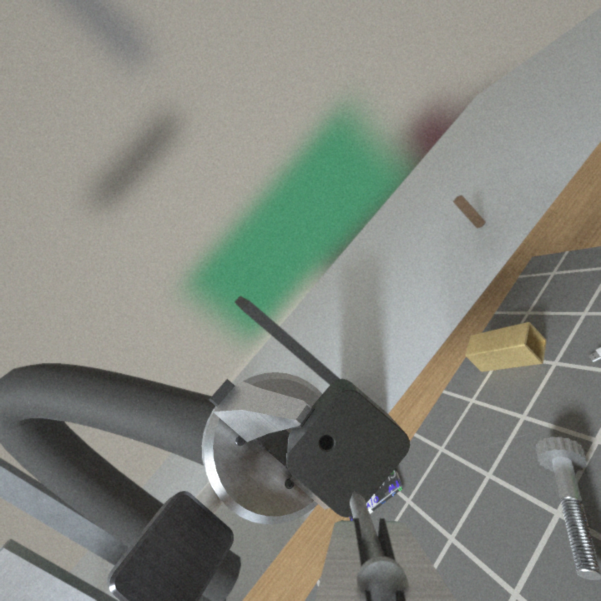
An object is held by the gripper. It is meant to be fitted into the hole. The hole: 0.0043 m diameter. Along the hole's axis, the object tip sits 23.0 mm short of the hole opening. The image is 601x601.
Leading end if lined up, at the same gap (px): x=334, y=478

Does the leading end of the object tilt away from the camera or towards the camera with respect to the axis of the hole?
Away

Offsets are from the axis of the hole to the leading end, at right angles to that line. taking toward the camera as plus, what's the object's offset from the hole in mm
-4 mm

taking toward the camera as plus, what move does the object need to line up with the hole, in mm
+4 mm
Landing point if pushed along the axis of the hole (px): x=342, y=454
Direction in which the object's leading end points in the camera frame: [0.01, 0.07, 1.00]
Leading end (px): x=354, y=492
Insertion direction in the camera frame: [0.00, 0.05, 1.00]
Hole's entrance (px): x=327, y=443
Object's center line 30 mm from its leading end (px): x=382, y=586

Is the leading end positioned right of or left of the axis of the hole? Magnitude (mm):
Right, 4 mm

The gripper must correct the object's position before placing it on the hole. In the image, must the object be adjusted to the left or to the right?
To the left
